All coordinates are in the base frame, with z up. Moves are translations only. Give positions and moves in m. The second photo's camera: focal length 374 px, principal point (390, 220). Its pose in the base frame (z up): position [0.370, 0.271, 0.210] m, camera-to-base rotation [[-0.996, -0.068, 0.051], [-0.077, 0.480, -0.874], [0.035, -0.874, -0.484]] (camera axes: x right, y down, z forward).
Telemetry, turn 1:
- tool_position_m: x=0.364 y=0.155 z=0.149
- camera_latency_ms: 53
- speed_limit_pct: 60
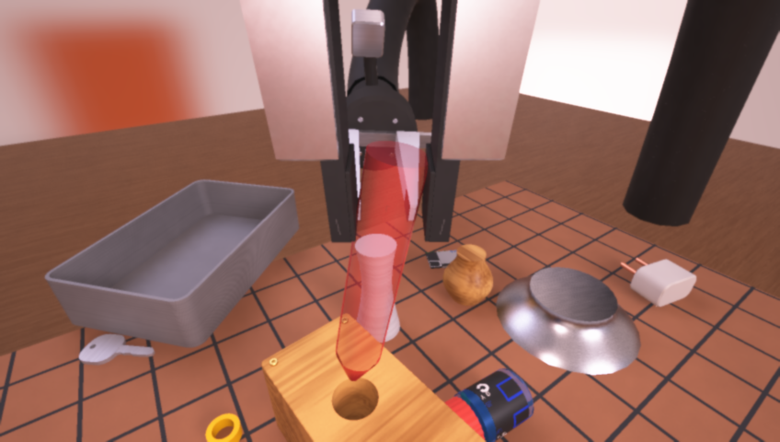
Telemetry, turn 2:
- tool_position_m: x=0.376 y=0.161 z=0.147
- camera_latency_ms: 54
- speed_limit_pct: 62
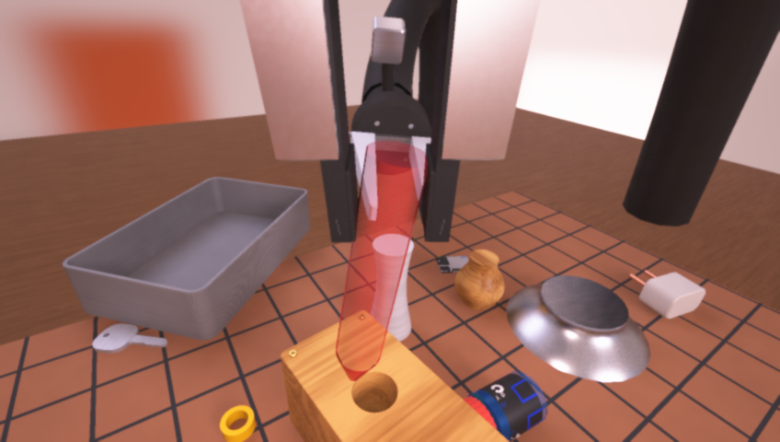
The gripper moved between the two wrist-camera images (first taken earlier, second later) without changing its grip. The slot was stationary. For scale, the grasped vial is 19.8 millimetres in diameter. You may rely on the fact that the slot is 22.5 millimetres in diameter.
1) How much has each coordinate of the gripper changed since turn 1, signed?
x=0.012 y=0.006 z=-0.002

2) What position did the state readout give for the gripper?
x=0.376 y=0.161 z=0.147
